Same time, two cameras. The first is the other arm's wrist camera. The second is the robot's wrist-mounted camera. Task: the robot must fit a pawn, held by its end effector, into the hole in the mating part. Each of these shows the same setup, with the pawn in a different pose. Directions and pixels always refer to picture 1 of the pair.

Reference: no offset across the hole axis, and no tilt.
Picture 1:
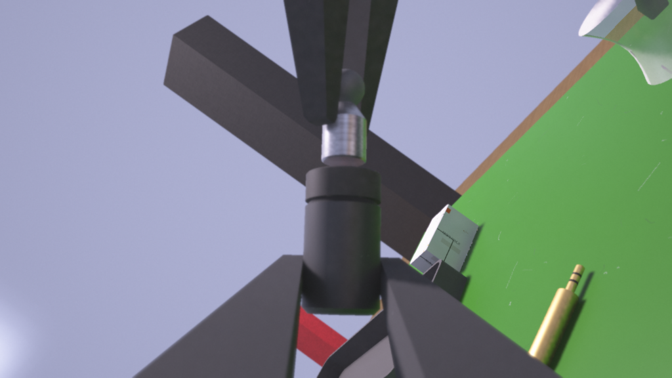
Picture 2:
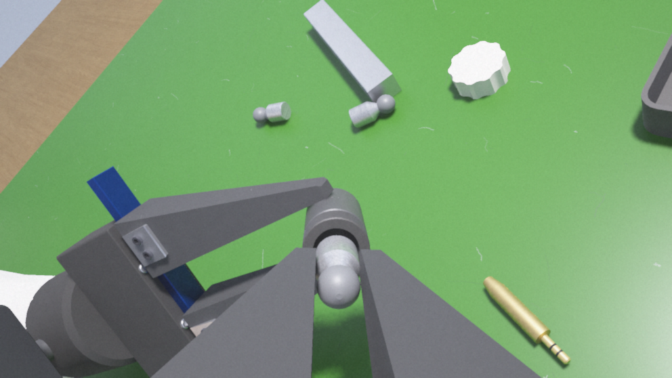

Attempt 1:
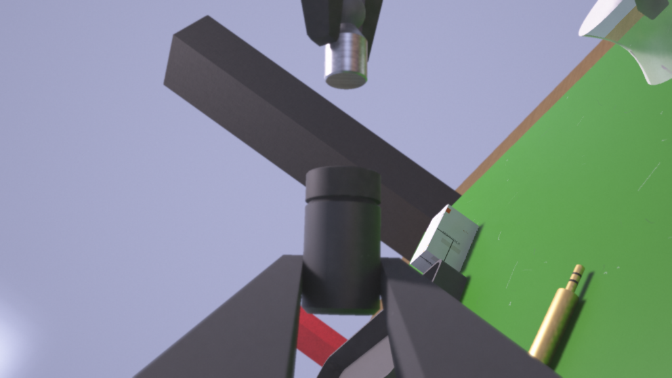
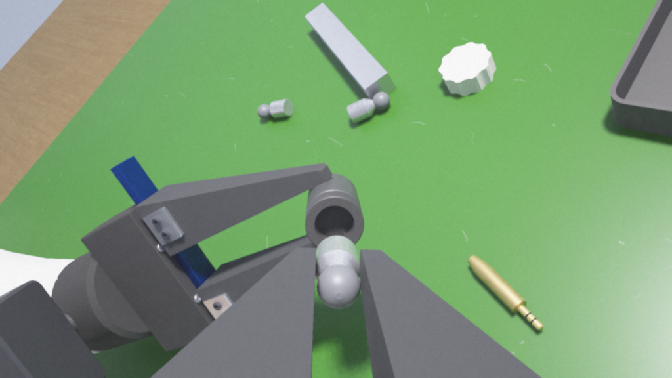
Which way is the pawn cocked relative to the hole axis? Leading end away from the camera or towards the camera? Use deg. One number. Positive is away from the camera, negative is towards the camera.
-0.3
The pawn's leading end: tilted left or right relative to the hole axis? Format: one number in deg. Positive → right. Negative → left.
+0.3
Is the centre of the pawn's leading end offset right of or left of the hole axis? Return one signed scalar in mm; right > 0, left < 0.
0
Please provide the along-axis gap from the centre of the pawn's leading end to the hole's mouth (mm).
31 mm

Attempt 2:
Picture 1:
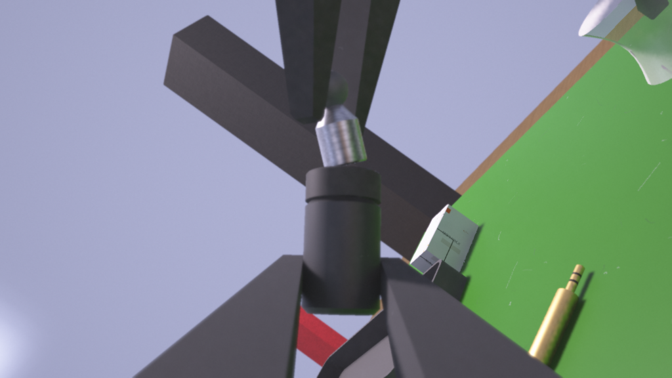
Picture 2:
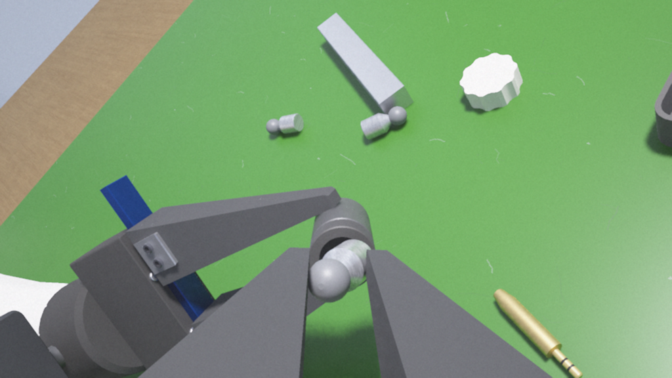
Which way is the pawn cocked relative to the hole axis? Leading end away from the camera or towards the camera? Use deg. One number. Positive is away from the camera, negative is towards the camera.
+14.5
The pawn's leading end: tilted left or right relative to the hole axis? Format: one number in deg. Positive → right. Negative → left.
+14.3
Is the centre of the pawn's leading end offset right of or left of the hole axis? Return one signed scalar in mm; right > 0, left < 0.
+1
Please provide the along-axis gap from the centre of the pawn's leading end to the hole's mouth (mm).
4 mm
